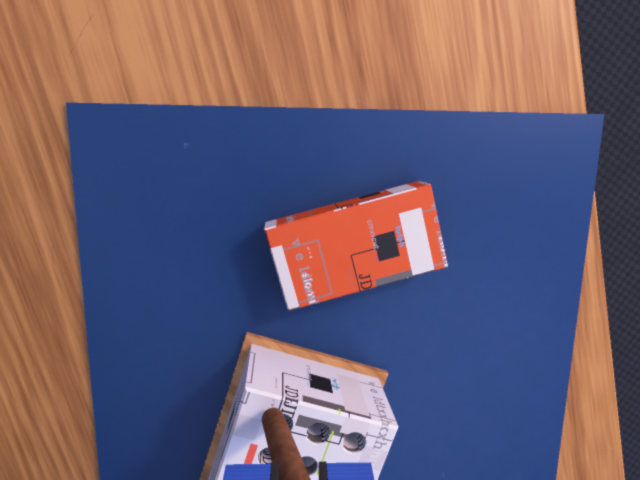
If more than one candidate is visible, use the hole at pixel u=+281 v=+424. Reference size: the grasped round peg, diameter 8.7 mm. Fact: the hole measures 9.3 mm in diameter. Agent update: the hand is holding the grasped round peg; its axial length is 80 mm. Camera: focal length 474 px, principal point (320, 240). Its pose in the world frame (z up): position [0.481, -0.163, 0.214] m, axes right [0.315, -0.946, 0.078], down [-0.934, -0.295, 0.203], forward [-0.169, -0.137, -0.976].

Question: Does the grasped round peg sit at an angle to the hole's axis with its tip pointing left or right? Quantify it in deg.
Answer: 6 deg left
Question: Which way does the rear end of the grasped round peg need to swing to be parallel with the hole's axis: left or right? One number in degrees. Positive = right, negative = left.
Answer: -6
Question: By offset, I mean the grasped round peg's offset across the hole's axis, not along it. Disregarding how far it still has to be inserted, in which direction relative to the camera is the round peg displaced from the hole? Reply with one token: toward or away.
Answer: toward
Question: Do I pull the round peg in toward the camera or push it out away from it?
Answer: Push it out away from the camera, 5.0 mm.
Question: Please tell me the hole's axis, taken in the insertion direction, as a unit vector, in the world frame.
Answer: [0.00, 0.00, -1.00]
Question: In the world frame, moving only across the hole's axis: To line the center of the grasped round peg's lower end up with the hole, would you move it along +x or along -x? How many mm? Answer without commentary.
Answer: 3.9 mm -x
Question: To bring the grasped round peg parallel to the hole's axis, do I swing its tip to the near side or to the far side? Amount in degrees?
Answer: 16 deg to the near side
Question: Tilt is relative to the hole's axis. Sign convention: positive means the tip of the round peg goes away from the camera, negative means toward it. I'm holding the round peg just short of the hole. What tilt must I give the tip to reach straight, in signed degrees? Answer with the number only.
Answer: -16
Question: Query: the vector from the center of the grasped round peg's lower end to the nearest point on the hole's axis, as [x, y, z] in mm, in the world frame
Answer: [-3.9, -4.6, 0.0]
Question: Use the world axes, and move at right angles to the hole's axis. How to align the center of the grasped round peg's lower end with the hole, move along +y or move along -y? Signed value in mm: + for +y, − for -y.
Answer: -4.6
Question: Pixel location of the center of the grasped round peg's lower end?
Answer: (272, 418)
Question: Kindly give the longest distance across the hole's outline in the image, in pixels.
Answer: 24
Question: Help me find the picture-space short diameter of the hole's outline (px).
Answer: 21
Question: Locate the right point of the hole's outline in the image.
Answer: (292, 424)
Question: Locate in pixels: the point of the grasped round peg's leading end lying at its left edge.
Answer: (261, 419)
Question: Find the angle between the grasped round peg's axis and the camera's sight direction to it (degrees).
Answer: 17
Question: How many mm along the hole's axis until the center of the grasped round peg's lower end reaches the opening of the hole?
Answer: 3.8 mm
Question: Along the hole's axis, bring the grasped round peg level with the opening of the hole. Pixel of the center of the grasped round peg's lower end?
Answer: (272, 413)
